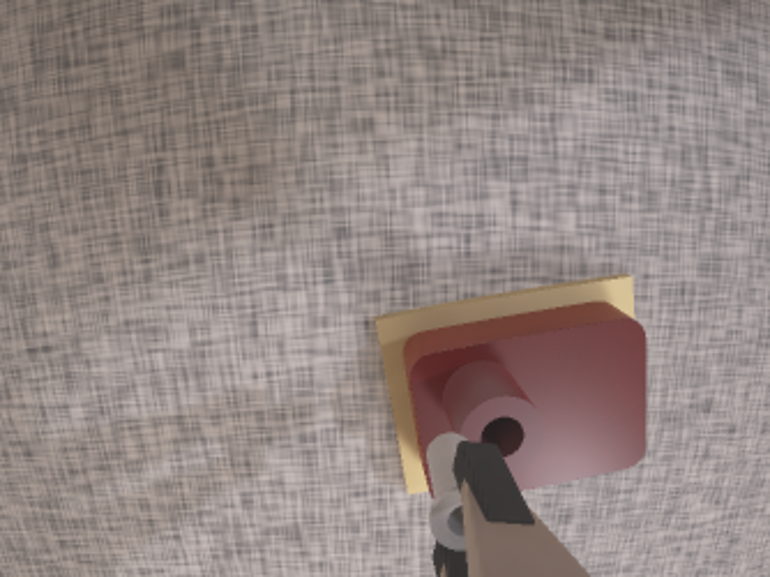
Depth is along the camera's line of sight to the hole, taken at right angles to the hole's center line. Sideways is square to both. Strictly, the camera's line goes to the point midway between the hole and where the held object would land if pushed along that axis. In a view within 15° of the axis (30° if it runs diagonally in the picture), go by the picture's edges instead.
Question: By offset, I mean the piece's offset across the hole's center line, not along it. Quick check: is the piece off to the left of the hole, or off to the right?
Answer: It's off to the left.
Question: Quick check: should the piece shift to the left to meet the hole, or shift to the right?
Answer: It should shift to the right.
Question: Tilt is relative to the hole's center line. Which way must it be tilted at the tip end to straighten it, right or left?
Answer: left
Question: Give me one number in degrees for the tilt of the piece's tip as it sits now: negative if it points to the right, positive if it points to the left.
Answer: -2°
